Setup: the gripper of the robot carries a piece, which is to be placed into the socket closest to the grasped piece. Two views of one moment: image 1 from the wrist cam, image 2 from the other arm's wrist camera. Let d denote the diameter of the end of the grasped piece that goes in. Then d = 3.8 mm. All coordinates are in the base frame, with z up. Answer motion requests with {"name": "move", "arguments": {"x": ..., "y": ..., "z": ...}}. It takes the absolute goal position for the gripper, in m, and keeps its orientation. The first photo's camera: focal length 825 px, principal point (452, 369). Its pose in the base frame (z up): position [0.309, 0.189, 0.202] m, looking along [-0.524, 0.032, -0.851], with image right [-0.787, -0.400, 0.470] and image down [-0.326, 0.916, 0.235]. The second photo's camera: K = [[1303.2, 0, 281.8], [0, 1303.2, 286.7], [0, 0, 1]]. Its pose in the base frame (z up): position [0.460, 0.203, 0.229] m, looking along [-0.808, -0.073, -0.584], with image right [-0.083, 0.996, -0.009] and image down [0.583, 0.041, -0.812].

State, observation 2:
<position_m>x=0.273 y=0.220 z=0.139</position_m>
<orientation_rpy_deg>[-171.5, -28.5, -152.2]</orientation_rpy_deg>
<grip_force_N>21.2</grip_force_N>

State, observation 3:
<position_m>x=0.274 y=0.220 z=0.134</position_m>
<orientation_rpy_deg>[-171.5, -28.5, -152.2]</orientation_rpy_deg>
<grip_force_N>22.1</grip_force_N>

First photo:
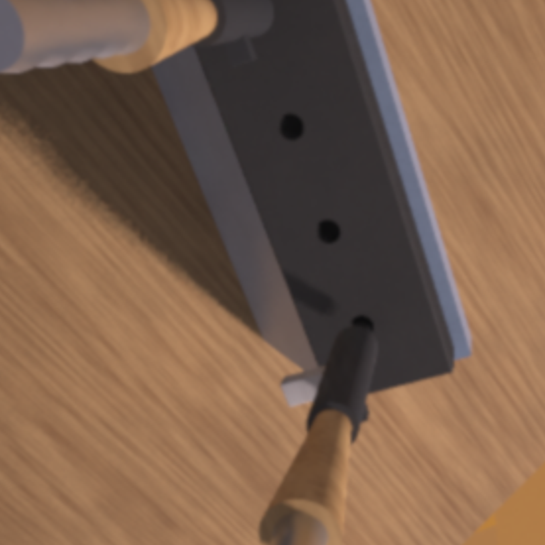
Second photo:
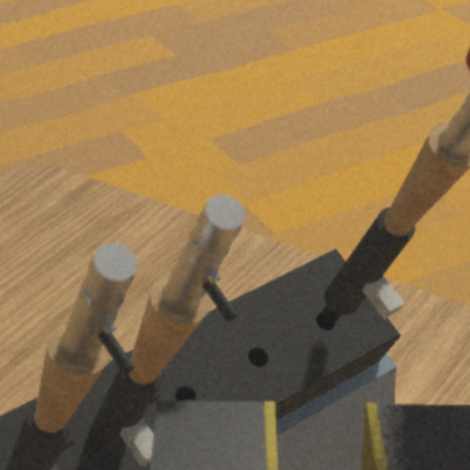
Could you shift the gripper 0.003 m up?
{"name": "move", "arguments": {"x": 0.274, "y": 0.220, "z": 0.137}}
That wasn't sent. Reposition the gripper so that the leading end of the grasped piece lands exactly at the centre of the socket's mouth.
{"name": "move", "arguments": {"x": 0.273, "y": 0.219, "z": 0.132}}
